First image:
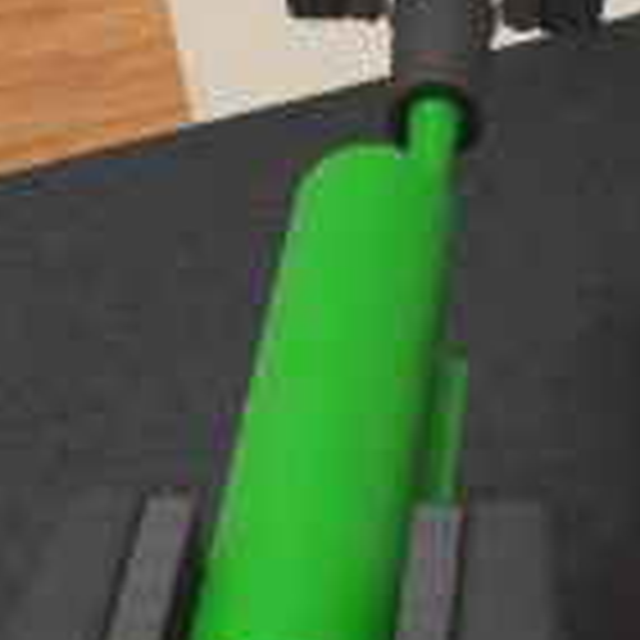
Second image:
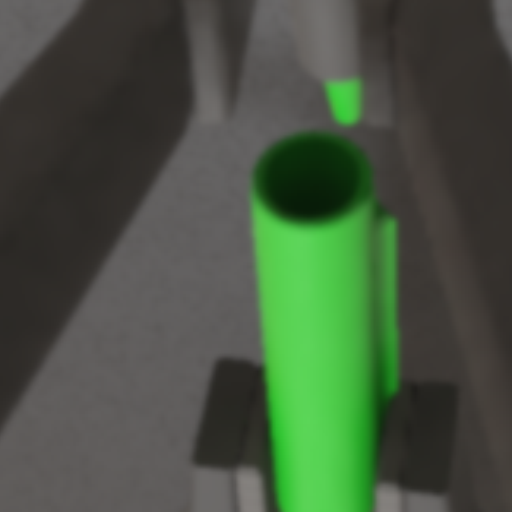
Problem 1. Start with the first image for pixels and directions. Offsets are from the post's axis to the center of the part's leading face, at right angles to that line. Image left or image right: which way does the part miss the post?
Image left
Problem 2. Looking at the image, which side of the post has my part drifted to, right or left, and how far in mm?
Left, 3.1 mm
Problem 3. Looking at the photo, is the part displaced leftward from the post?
Yes
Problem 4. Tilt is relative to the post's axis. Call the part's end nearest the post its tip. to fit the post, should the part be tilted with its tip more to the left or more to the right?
left
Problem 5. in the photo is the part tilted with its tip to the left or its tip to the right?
right
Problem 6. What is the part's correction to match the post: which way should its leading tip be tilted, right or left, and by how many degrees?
Left, 2.4 degrees
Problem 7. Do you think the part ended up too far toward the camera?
Yes
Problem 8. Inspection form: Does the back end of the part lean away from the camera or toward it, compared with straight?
The back end leans 6.5° toward the camera.
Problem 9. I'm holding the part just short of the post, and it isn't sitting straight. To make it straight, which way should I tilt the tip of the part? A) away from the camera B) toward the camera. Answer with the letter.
B
